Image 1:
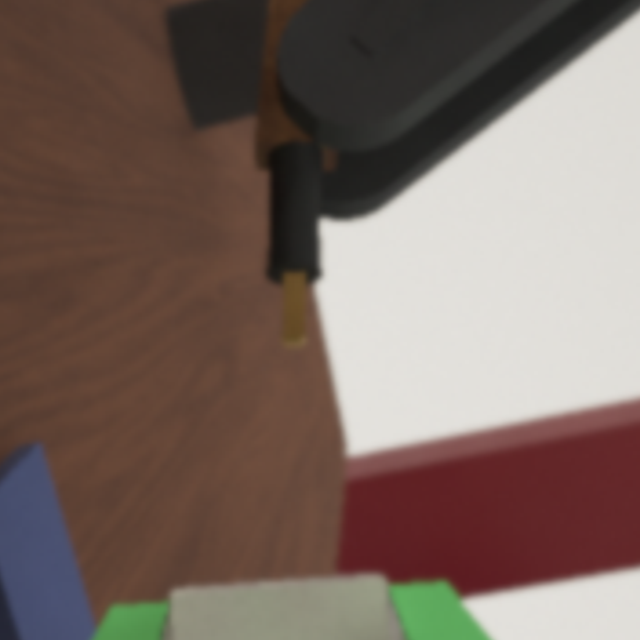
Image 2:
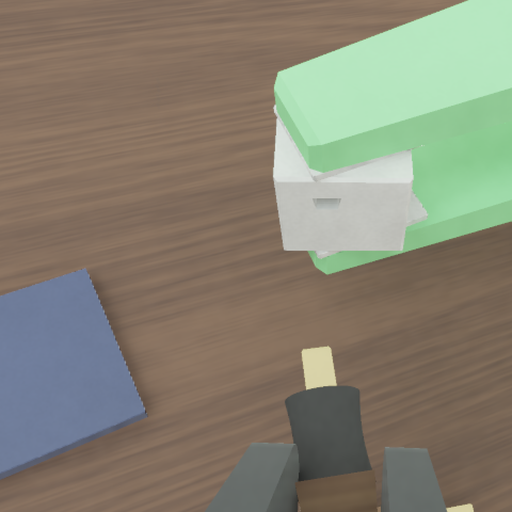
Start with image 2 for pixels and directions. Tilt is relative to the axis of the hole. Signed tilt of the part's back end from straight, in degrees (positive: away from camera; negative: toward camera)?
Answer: -5.5°
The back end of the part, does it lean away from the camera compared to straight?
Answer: No
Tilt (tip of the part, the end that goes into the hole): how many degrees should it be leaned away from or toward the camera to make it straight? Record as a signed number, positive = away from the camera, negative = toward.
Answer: -5.5°
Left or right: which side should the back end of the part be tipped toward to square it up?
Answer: Left
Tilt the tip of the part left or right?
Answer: Right
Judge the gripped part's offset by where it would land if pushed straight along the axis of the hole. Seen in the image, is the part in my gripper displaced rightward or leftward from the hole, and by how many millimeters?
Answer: Leftward, 1.3 mm
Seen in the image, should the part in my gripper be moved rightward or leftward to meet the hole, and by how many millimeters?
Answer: Rightward, 1.3 mm
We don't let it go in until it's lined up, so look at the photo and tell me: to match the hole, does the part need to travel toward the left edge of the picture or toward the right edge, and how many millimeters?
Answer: Toward the right edge, 1.3 mm
